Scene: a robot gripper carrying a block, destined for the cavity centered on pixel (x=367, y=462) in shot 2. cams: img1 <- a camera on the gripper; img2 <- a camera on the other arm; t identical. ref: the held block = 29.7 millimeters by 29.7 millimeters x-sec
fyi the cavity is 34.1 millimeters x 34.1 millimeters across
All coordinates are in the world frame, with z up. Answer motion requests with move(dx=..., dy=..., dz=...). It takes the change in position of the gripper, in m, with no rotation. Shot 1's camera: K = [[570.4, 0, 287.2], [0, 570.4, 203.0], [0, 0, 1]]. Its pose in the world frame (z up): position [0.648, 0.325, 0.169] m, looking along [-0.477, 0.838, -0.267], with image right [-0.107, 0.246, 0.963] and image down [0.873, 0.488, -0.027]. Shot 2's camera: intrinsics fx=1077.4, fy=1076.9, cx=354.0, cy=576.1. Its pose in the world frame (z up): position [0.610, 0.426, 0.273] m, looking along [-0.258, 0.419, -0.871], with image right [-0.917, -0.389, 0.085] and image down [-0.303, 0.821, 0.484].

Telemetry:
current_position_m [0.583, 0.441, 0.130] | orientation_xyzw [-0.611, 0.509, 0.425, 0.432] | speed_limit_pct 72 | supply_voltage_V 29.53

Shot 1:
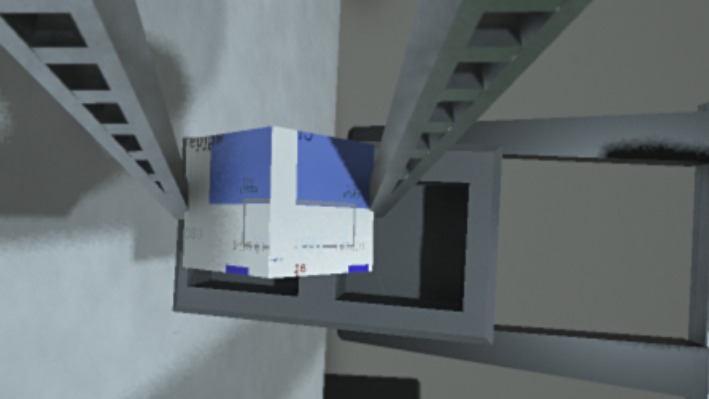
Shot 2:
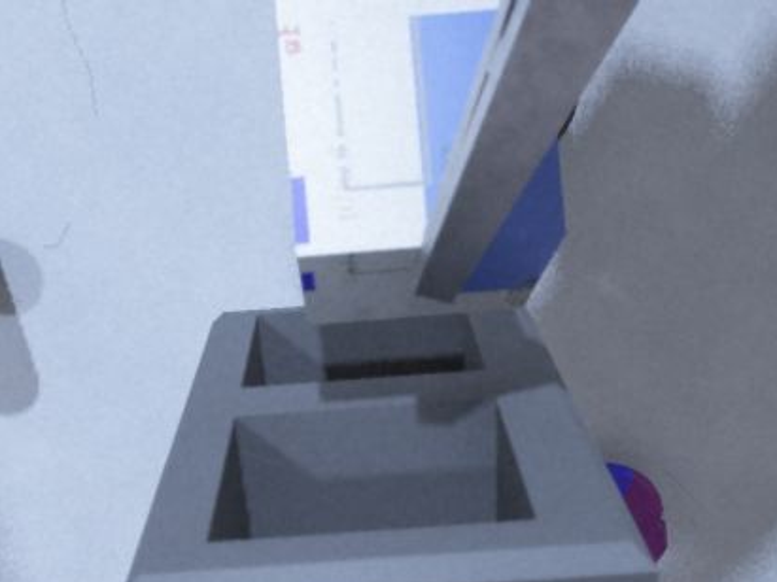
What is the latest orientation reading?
[-0.611, 0.509, 0.425, 0.432]
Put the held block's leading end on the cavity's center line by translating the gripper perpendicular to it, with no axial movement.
move(dx=0.008, dy=0.005, dz=0.017)
